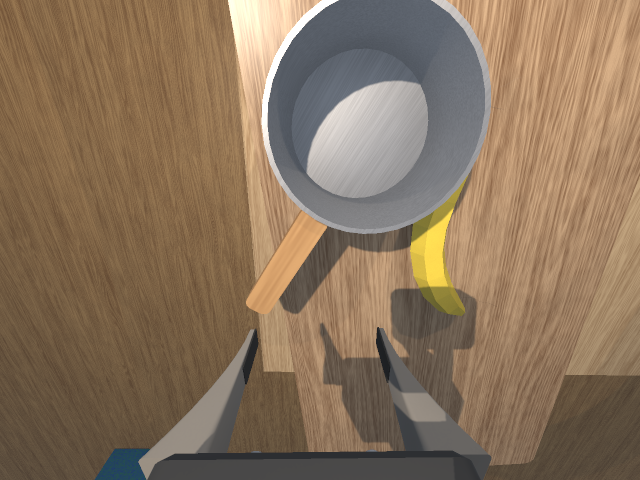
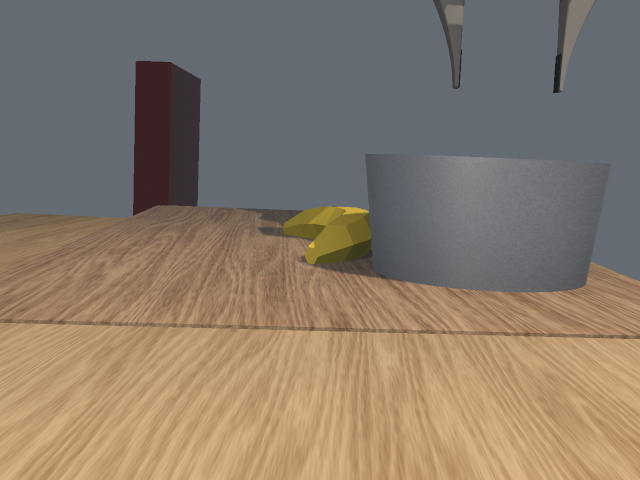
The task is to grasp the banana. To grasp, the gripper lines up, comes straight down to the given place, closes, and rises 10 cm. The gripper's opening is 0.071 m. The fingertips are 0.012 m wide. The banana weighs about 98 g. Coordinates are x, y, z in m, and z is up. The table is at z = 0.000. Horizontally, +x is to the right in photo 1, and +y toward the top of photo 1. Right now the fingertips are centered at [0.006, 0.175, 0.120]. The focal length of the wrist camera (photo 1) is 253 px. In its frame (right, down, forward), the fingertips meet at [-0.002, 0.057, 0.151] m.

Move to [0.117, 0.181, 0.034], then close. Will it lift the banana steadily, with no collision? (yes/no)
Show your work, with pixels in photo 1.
Open fingertips: [400, 262] and [479, 261]
Their height above the table: 0.034 m
Way in: clear.
Between the pads: nothing. They close 0.006 m short of it.
Answer: no
